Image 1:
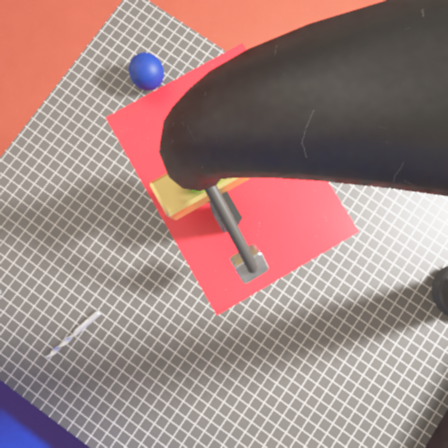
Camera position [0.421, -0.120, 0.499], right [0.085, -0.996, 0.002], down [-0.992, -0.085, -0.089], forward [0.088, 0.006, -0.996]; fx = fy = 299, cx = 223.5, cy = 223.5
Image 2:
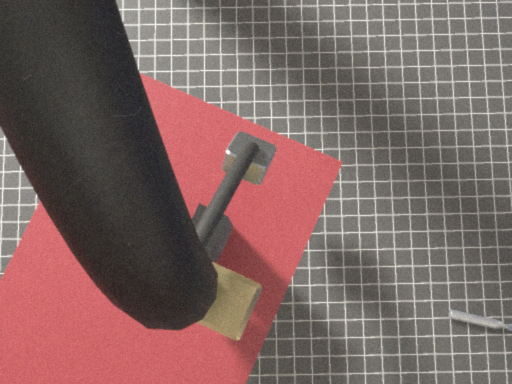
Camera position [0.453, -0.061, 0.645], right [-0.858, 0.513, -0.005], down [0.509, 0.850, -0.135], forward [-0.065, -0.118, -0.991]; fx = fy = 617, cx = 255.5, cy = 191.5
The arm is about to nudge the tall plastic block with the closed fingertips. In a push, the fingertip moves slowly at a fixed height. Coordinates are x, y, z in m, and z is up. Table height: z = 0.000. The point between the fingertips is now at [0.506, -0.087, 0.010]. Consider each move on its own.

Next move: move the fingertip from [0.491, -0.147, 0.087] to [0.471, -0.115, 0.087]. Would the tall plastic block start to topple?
Yes

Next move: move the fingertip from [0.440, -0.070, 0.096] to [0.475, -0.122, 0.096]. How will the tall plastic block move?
It starts to tip over.
